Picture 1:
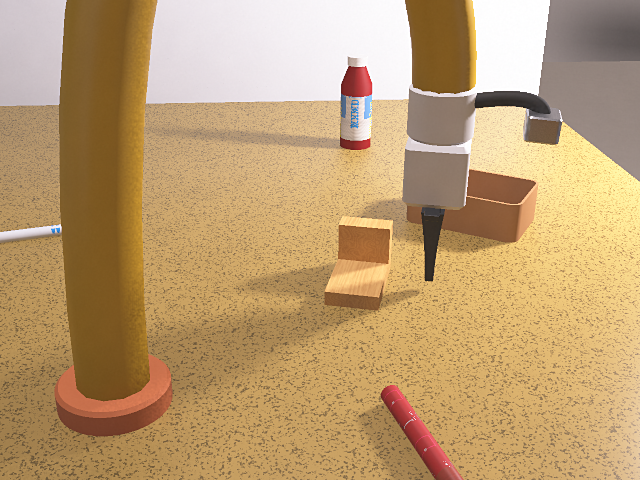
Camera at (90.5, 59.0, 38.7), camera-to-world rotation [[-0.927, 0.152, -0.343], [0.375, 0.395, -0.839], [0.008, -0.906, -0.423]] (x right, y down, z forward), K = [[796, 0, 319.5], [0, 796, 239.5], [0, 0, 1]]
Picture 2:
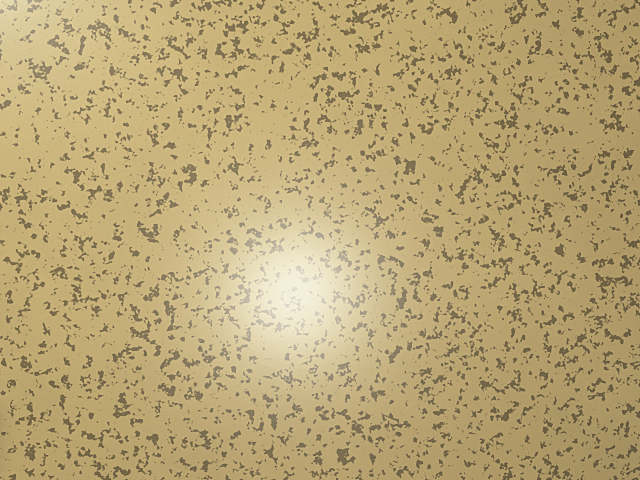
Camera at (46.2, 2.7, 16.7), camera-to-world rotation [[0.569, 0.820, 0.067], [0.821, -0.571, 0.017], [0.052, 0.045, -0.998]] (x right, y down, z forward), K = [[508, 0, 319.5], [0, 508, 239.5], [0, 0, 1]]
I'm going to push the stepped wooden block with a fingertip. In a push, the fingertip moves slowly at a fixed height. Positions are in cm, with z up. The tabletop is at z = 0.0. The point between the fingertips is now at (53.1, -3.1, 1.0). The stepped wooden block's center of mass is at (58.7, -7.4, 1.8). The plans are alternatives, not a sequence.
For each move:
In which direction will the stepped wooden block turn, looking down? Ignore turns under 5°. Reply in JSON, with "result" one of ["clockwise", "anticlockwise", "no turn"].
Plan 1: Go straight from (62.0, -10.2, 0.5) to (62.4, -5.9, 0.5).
{"result": "anticlockwise"}
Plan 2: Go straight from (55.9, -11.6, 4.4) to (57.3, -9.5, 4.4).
{"result": "no turn"}
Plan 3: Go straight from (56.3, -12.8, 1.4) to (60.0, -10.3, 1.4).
{"result": "anticlockwise"}
